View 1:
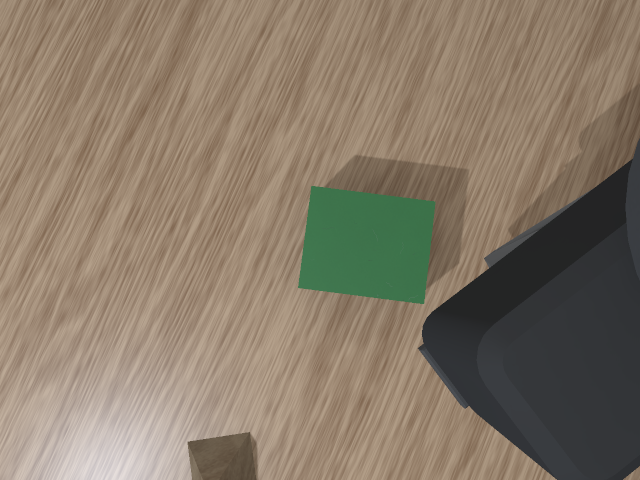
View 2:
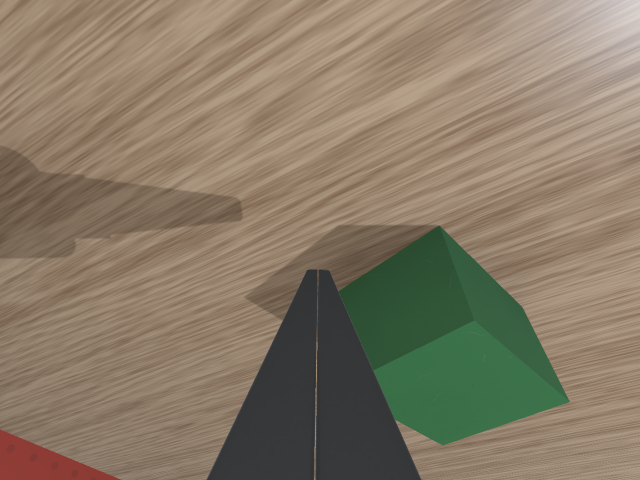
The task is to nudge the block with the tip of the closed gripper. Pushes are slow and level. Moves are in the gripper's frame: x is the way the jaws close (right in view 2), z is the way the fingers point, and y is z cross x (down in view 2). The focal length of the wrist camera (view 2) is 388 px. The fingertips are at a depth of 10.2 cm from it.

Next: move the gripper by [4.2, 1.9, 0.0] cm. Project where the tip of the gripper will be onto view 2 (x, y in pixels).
[459, 324]

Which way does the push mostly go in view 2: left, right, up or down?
right

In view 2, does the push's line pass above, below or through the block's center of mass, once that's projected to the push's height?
Above it

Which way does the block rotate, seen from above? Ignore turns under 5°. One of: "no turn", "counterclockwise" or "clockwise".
clockwise
